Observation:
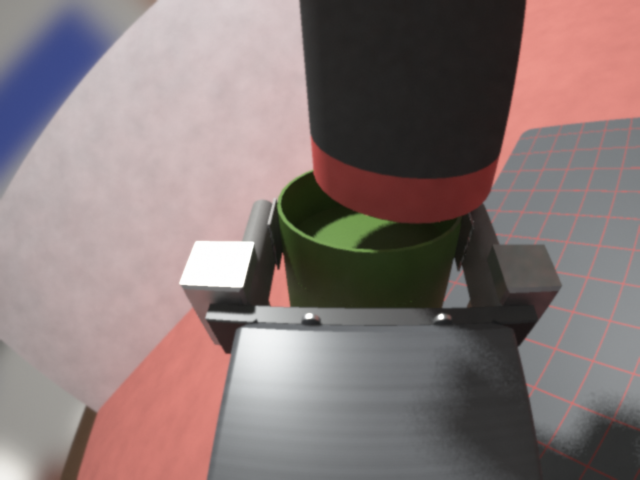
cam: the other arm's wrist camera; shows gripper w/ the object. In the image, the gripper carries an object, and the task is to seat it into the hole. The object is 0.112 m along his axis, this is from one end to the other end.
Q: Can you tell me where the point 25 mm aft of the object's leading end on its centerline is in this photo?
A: [408, 103]

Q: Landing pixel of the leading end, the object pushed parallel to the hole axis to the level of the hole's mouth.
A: [401, 194]

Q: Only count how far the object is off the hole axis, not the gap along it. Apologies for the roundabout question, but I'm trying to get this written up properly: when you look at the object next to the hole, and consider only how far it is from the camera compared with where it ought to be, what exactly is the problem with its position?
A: It's too far from the camera

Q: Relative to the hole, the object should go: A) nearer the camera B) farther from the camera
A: A

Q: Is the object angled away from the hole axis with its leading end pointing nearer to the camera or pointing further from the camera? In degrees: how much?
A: 8° further

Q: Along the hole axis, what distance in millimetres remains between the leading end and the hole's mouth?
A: 10.2 mm

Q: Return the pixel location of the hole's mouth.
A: [370, 196]

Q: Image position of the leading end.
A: [403, 168]

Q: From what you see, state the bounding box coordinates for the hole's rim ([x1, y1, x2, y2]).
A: [280, 162, 458, 249]

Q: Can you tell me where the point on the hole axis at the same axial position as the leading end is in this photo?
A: [371, 170]
